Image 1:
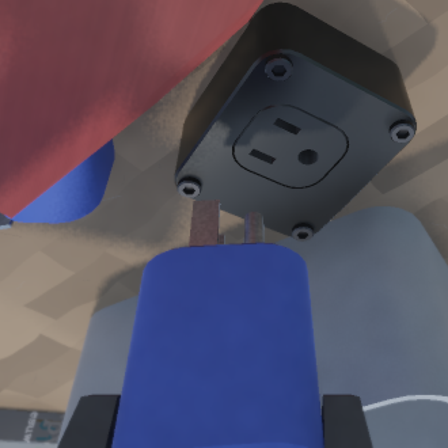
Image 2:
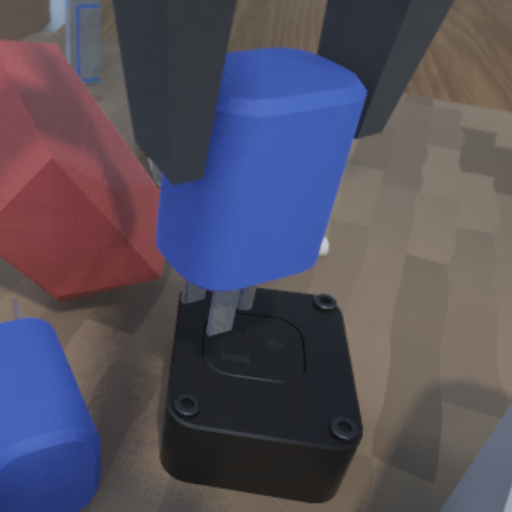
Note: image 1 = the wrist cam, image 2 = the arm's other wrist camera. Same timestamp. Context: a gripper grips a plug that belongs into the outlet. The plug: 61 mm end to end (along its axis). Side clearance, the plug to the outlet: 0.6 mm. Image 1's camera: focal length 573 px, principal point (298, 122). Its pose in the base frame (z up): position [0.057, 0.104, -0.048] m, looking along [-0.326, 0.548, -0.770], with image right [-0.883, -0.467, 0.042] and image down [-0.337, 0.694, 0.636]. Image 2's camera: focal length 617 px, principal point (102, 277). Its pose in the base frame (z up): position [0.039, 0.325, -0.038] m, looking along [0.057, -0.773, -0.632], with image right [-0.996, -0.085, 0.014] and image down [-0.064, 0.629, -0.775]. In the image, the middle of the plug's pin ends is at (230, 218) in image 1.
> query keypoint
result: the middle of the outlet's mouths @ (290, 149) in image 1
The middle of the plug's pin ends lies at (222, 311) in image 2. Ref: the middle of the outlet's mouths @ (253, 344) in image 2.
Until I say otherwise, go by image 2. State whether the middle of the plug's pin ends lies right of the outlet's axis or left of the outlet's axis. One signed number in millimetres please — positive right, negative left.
-9.7

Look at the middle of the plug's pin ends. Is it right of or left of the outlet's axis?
left

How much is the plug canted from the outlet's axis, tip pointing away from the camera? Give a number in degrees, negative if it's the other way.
-2

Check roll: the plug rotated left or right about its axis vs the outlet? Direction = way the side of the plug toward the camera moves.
right

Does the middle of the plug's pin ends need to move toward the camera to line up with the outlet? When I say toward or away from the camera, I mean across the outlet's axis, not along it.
no

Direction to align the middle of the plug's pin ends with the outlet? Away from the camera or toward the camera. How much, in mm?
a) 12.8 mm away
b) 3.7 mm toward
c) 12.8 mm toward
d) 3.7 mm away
a
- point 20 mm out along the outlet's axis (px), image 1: (292, 203)
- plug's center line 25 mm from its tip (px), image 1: (227, 305)
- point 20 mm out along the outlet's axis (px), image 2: (265, 291)
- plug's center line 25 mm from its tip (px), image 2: (238, 228)
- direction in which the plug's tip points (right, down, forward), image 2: [-0.03, 0.79, 0.61]
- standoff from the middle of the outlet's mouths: 21.2 mm
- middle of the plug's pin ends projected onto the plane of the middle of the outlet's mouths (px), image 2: (212, 368)
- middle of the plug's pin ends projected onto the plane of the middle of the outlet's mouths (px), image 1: (234, 159)

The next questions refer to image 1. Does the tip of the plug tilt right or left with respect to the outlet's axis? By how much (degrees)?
left, 1°

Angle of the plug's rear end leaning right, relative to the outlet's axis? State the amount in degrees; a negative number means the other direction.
1
